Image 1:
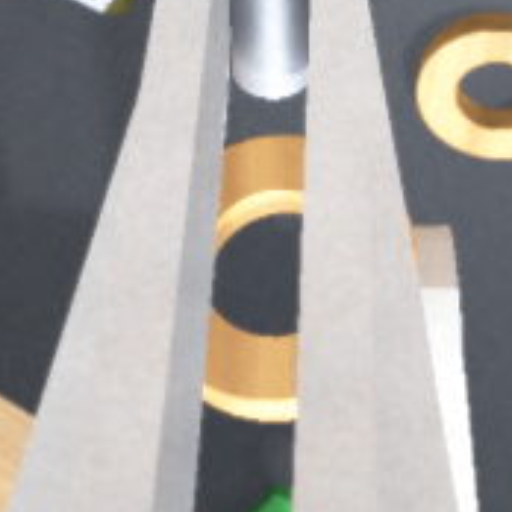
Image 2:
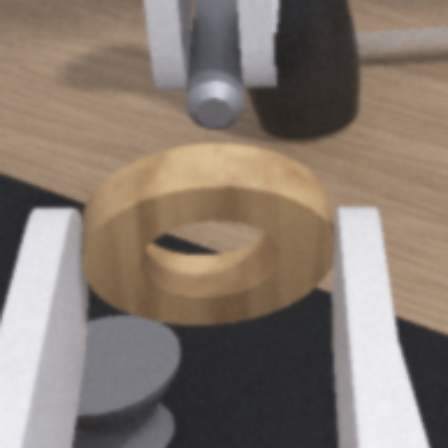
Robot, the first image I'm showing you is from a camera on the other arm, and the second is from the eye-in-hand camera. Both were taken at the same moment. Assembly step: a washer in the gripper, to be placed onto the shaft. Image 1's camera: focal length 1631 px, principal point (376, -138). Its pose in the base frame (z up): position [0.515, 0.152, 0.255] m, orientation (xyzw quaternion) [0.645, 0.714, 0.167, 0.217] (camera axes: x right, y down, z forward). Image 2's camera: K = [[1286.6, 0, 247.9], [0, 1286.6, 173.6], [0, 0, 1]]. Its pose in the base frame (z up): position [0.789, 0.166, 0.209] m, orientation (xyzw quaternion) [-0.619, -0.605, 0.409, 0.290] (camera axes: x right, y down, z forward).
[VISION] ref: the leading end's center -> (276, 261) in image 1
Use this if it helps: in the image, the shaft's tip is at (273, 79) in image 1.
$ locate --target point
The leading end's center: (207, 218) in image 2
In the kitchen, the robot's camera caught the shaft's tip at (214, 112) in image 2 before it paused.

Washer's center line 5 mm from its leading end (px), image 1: (281, 277)
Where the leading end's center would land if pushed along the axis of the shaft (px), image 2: (213, 102)
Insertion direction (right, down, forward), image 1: [0.02, -0.80, -0.61]
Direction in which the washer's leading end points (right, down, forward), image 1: [-0.05, -0.58, -0.82]
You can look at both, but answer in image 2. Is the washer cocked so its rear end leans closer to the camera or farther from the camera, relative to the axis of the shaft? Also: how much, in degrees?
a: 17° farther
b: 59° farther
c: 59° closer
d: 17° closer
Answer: a
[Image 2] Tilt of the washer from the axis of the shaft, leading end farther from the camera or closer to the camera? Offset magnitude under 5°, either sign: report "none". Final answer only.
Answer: Closer
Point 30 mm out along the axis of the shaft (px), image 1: (278, 265)
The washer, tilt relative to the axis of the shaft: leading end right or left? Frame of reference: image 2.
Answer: Left
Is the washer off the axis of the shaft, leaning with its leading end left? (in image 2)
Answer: Yes
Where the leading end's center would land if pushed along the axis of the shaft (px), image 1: (272, 91)
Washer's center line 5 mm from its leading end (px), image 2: (209, 251)
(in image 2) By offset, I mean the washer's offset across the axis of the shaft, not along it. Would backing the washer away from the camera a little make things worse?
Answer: No
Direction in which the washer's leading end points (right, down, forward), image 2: [-0.08, -0.80, 0.59]
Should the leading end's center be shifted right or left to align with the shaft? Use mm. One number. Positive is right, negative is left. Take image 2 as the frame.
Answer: 0.2
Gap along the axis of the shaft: 27.2 mm
